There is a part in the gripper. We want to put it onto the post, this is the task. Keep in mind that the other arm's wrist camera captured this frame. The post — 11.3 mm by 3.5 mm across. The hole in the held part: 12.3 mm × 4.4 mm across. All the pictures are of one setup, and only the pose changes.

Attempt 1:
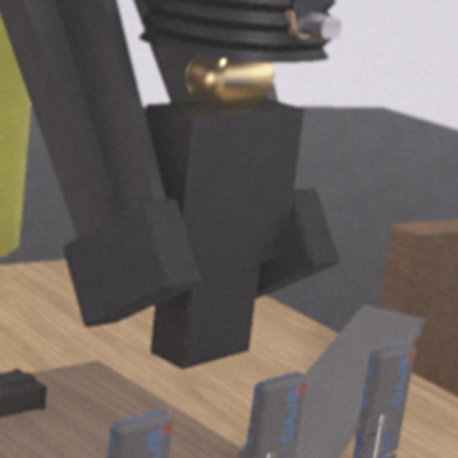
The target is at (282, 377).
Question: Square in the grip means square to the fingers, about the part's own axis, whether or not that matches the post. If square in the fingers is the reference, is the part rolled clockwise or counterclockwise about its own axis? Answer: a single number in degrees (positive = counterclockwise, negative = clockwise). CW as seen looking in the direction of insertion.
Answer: 0.0
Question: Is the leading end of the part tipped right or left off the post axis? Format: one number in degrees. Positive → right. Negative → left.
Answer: 1.1
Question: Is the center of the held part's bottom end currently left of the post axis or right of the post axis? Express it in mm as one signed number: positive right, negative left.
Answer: -14.8
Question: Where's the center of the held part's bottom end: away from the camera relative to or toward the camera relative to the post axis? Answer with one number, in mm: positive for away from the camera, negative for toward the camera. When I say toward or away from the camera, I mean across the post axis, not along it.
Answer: 3.3
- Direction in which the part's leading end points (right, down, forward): [-0.10, 0.96, 0.27]

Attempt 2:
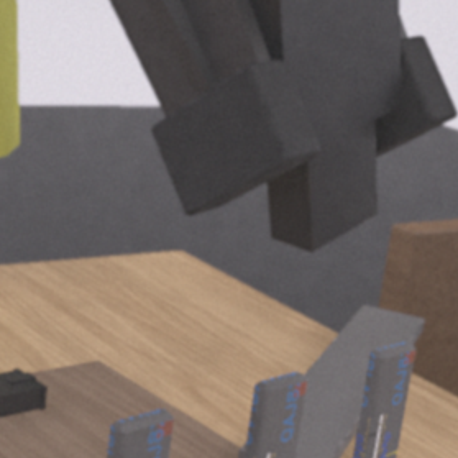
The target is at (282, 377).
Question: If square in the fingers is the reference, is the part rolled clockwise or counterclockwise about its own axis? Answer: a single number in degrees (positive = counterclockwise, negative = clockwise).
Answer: -2.5
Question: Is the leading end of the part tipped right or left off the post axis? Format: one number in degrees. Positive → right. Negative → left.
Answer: 10.3
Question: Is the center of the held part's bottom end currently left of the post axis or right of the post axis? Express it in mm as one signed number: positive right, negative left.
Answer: 3.2
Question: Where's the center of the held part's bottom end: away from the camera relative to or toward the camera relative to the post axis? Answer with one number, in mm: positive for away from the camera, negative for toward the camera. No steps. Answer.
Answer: -9.4
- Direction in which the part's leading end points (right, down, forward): [0.08, 0.90, 0.43]

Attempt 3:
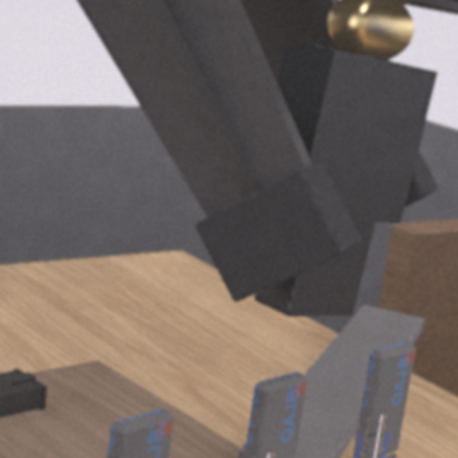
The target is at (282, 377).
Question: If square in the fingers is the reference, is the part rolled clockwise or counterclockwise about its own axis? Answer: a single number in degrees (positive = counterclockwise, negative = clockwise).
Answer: -20.5
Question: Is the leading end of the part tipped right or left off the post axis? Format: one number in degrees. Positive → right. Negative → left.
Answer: -4.6
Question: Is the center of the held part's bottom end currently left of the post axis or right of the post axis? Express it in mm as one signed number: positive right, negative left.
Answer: 1.9
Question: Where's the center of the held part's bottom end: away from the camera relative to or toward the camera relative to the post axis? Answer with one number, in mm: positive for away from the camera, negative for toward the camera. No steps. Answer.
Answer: 2.0
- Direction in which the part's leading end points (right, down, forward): [-0.21, 0.96, 0.16]

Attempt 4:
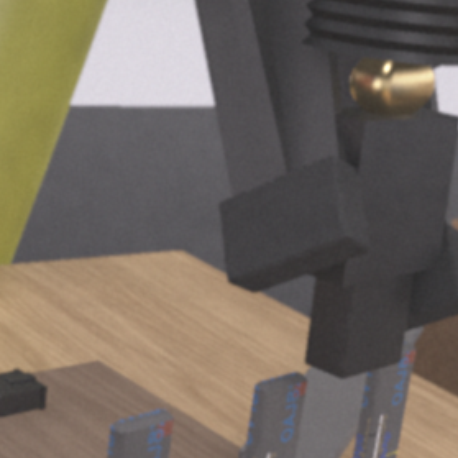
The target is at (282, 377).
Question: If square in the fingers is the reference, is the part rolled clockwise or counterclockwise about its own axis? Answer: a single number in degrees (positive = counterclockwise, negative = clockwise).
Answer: -0.5
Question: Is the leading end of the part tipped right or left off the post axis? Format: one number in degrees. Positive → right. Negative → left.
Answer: 1.2
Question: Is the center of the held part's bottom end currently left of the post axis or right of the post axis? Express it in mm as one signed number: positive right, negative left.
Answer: 11.6
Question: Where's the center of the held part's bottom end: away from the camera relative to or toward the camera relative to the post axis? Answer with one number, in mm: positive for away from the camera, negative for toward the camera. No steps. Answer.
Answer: 3.3
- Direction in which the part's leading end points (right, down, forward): [-0.11, 0.97, 0.23]

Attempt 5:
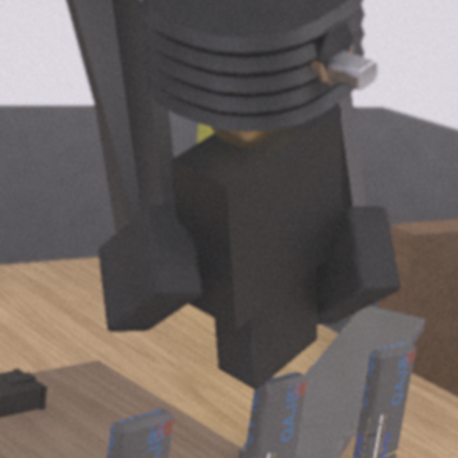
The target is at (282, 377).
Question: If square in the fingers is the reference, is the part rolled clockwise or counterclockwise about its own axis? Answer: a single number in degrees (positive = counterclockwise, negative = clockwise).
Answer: 26.3
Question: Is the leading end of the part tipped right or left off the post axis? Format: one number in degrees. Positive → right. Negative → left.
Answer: 8.1
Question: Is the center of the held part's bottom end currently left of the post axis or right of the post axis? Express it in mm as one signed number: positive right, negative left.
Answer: -2.9
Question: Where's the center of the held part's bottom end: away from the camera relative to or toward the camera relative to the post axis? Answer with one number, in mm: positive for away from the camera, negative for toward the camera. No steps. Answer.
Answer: -2.2
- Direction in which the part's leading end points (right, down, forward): [0.06, 0.82, 0.58]

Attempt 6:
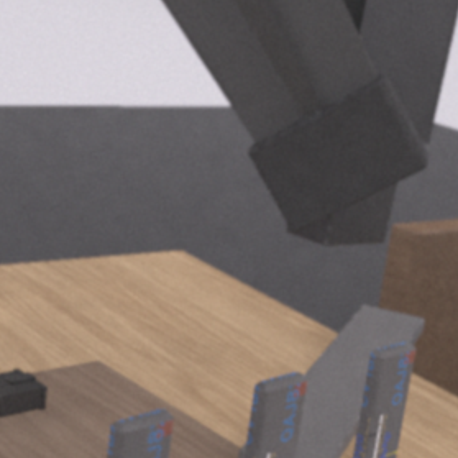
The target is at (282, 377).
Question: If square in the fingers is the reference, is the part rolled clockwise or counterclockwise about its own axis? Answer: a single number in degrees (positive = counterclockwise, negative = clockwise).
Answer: -31.5
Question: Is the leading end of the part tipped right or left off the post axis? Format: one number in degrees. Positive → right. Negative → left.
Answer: -3.1
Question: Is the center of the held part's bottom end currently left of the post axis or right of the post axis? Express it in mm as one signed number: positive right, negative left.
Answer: 5.3
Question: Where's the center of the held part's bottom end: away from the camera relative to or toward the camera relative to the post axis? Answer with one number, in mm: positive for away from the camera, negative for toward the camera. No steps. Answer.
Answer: -4.2
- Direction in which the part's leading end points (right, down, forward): [-0.19, 0.96, 0.19]

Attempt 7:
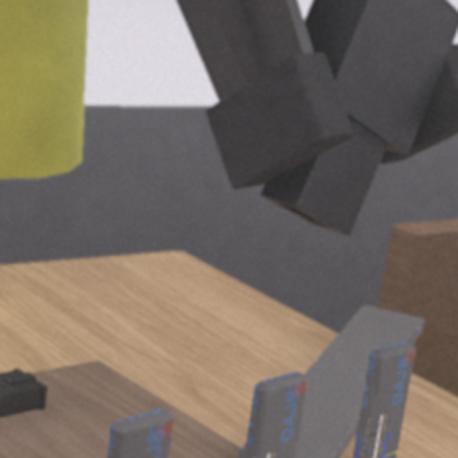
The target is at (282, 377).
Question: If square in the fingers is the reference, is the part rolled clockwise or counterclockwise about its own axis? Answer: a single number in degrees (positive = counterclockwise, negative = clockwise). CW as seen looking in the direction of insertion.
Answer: 0.4
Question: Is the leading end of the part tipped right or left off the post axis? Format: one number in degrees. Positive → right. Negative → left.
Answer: -13.6
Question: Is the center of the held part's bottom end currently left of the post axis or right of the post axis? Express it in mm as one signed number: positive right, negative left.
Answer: -0.2
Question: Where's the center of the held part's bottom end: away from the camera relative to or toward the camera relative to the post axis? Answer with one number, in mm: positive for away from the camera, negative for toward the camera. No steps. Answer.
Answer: 2.3
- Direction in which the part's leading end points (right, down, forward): [-0.38, 0.92, -0.07]

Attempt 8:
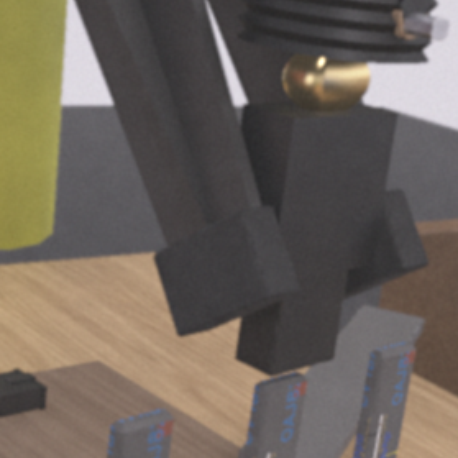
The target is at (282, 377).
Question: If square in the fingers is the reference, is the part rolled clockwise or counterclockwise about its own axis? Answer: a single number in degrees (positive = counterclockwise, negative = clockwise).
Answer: 0.0
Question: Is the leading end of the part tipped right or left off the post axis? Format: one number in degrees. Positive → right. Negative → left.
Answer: 0.0
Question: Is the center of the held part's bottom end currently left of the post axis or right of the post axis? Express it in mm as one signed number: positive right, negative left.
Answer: 0.0
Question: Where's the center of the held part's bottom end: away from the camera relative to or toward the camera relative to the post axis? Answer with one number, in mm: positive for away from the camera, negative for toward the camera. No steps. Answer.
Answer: 0.0
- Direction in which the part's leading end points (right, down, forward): [-0.12, 0.96, 0.25]
